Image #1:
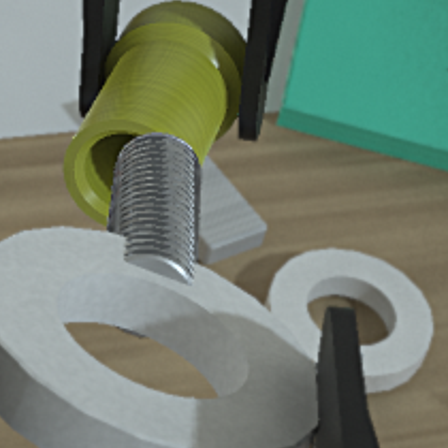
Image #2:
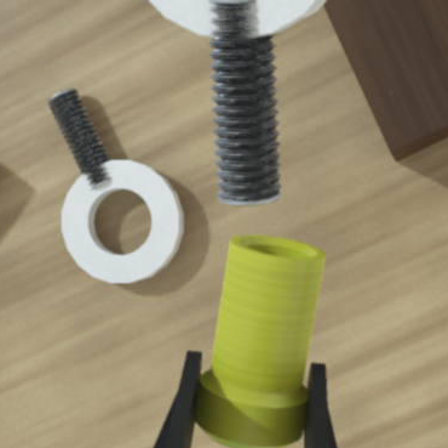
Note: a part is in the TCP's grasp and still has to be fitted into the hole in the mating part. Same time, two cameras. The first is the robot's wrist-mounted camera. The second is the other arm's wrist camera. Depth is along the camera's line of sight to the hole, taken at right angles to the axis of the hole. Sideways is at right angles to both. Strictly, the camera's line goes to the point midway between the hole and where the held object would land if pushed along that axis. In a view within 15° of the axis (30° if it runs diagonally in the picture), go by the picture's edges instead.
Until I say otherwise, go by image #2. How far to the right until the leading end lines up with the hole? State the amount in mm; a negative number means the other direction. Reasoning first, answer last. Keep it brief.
Leading end at (249, 198), hole at (278, 246)
Gap along the axis ≈ 8.1 mm
Pushed straight in, it lands at (241, 250)
Its miss has a component of 35.7 px to the left
Scale that way ≈ 6.38 px/mm
Offset = 35.7 / 6.38 = 5.6 mm
=> 5.6
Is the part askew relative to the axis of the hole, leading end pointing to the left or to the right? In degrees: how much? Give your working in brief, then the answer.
Leading end at (249, 198)
20 mm back along its center line: (243, 64)
If it were straight, that would be at (270, 65)
The difference has a component of 27.1 px to the left
At about 6.84 px/mm, that's 27.1 / 6.84 = 4.0 mm
Its tail end leans asin(4.0 / 20) = 12° that way, so its leading end points to the right
=> Right, 12°
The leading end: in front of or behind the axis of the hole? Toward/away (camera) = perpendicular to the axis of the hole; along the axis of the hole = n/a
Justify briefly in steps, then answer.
Image #2: leading end at (249, 198), hole at (278, 246)
Image #1: leading end at (158, 169), hole at (125, 177)
Let g be the gap along the axis, d the offset away from image #2's camera, and s the offset to the right in image #2
s ≈ -5.6 mm
In image #2 it looks 6.5 mm out along the axis: 0.98 g + 0.21 d = 6.5
In image #1 it looks -2.4 mm out along the axis: 0.55 g + 0.79 d + 0.29 s = -2.4
Solving: g = 8.0 mm, d = -6.6 mm
=> In front
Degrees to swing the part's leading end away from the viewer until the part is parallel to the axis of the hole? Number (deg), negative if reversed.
-5
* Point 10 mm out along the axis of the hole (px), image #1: (103, 219)
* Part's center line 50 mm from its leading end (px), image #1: (137, 406)
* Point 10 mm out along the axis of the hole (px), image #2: (288, 185)
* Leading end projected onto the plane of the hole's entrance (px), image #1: (174, 136)
